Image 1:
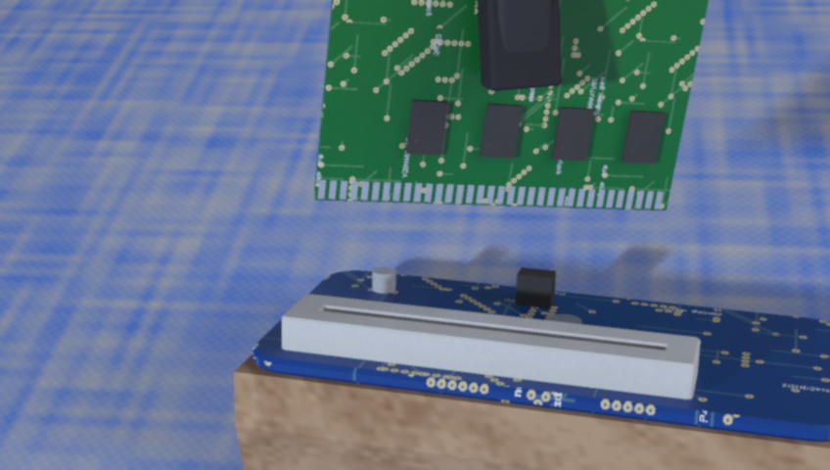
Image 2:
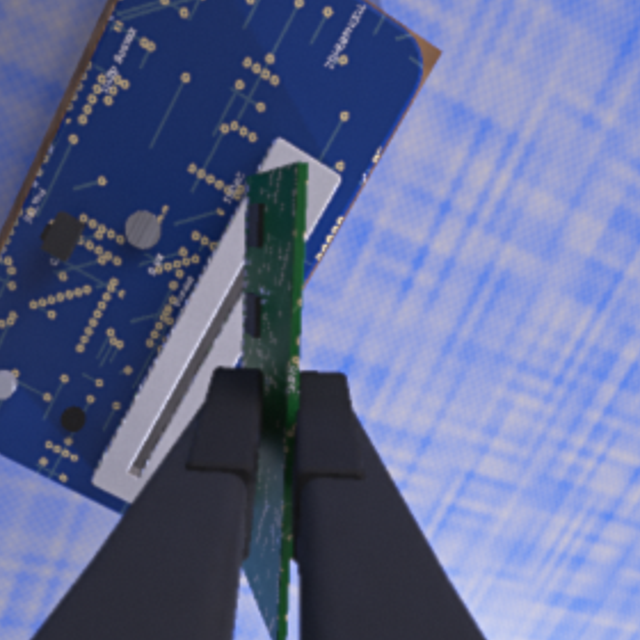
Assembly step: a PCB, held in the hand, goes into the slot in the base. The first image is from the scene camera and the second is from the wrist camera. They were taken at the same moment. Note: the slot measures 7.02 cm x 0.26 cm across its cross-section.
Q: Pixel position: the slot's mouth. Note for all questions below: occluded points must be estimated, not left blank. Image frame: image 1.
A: [488, 326]
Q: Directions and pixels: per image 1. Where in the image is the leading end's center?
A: [495, 204]
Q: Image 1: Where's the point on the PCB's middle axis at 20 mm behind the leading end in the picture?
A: [510, 103]
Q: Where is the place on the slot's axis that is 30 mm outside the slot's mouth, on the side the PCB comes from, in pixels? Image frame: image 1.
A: [493, 181]
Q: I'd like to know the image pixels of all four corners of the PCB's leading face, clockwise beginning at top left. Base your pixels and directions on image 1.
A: [320, 197], [656, 207], [659, 210], [321, 200]
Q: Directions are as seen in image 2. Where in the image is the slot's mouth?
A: [209, 338]
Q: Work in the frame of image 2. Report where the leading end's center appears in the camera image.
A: [244, 376]
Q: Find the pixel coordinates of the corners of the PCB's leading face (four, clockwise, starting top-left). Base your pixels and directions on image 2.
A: [245, 185], [254, 185], [244, 546], [236, 546]
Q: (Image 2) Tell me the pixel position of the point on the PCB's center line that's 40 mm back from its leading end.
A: [286, 421]
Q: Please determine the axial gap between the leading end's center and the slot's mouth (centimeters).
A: 2.73 cm
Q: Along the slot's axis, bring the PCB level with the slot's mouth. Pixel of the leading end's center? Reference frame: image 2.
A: [240, 346]
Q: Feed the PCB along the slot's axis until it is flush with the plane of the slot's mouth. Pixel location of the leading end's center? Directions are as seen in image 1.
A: [490, 339]
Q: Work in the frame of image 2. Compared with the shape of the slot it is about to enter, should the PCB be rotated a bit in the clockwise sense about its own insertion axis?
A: Yes
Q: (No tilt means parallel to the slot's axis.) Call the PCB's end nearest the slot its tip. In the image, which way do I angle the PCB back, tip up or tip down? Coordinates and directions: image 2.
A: Tip up
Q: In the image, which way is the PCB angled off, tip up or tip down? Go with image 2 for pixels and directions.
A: Tip down
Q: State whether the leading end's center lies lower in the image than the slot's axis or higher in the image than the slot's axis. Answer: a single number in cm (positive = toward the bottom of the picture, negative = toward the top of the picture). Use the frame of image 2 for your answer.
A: 0.17
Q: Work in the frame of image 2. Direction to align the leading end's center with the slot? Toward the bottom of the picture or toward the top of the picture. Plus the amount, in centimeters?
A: Up, 0.17 cm
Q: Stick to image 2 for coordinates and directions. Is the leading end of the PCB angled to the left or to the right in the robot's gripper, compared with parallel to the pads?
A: Left
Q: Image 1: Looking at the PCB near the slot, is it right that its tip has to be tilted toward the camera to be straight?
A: Yes
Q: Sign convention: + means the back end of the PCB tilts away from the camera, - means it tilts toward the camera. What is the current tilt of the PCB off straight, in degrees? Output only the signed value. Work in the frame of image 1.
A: -5
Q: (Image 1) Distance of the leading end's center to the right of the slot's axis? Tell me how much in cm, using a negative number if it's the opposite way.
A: 0.05
